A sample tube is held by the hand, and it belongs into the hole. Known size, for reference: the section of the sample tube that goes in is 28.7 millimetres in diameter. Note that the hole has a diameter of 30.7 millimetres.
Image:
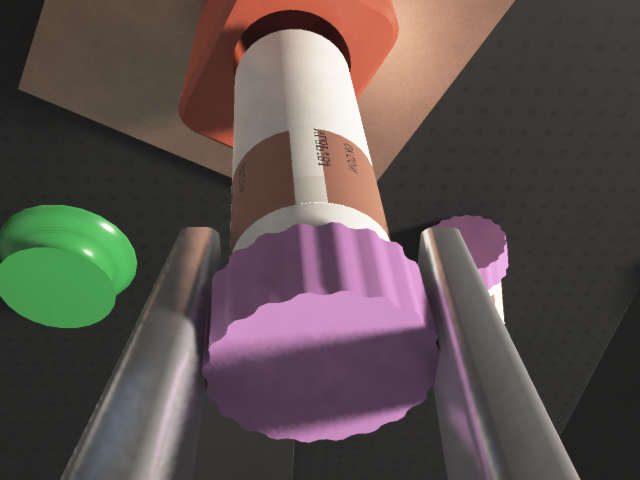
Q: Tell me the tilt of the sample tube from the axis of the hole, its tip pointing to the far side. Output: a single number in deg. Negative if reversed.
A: 0

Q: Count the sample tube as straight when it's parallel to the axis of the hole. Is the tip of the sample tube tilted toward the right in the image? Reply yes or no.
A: no

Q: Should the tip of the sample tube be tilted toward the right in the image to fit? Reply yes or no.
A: yes
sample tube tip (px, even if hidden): (292, 82)
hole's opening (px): (292, 67)
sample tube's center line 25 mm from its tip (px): (298, 136)
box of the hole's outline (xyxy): [232, 10, 350, 118]
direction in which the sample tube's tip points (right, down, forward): [-0.08, -0.66, 0.75]
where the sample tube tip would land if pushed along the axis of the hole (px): (292, 67)
